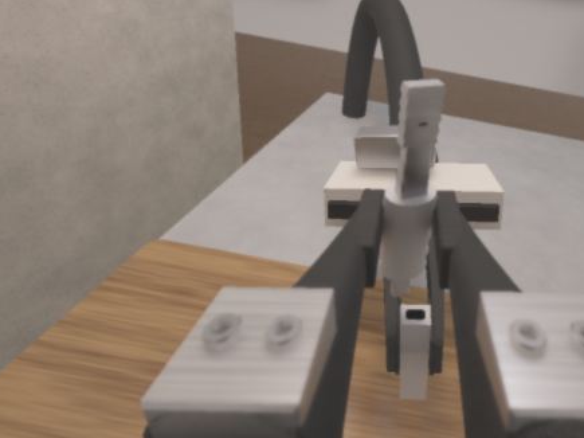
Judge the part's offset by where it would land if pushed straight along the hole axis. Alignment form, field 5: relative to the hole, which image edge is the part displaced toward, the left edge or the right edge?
Left edge
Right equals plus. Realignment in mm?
7 mm
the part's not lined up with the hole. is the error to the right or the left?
to the left
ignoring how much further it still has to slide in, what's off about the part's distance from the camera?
it's too far
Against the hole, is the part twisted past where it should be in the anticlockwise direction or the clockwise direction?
anticlockwise
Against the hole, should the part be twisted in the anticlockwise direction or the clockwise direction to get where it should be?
clockwise
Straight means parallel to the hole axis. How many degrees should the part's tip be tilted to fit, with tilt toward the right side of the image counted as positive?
4°
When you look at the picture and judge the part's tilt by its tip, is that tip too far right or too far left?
The tip is too far left.
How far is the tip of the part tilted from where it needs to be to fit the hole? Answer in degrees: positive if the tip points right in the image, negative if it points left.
-4°
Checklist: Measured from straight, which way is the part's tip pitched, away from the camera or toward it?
The tip is pitched 5° away from the camera.
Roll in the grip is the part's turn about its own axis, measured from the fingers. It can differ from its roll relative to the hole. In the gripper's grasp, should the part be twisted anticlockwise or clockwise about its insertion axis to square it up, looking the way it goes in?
Clockwise
